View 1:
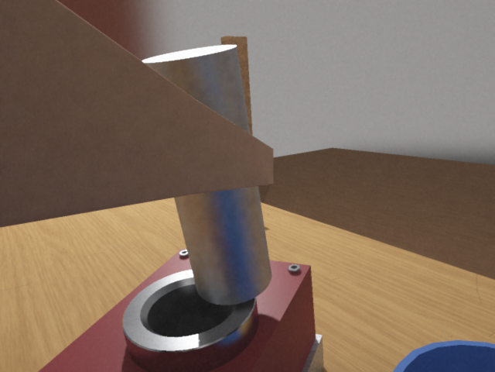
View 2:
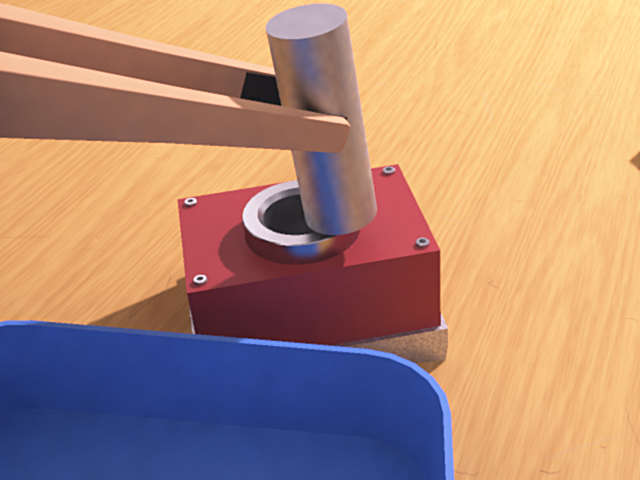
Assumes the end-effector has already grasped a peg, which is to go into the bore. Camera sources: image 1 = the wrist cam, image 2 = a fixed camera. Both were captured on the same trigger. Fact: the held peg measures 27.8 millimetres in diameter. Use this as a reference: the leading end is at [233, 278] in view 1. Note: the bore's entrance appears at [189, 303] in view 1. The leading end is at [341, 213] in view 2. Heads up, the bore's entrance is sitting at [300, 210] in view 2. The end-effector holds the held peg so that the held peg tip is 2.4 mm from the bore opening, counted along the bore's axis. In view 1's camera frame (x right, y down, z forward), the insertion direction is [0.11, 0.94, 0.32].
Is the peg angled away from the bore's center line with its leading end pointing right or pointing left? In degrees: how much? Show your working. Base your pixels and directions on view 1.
Leading end at [233, 278]
50 mm back along its center line: [208, 149]
If it were straight, that would be at [214, 145]
The difference has a component of 7.7 px left
At about 3.13 px/mm, that's 7.7 / 3.13 = 2.5 mm
Its back end leans asin(2.5 / 50) = 3° that way, so its leading end points right
Answer: right, 3°
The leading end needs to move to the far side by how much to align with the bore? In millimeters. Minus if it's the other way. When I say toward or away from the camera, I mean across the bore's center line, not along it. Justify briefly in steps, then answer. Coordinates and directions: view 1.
View 1: leading end at [233, 278], bore at [189, 303]
View 2: leading end at [341, 213], bore at [300, 210]
Let g be the gap along the axis, d the offset away from view 1's camera, and s the offset to the right in view 1
s ≈ 16.7 mm
In view 1 it looks 4.7 mm out along the axis: 0.83 g + 0.55 d - 0.04 s = 4.7
In view 2 it looks 15.4 mm across the axis (right is positive): 0.76 d + 0.65 s = 15.4
Solving: g = 2.5 mm, d = 6.0 mm
Answer: -6.0
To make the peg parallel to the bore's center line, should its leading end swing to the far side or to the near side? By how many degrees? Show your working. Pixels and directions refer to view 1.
If it were straight, the peg would be seen about 58° from end-on
It's seen about 54° from end-on
Its back end leans 58 - 54 = 4° to the near side, so its leading end points to the far side
Answer: near side, 4°
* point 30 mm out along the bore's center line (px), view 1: [175, 224]
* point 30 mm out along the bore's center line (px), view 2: [293, 143]
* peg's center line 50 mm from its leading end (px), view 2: [320, 98]
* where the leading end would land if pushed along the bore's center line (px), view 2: [341, 218]
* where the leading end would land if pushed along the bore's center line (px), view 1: [234, 284]
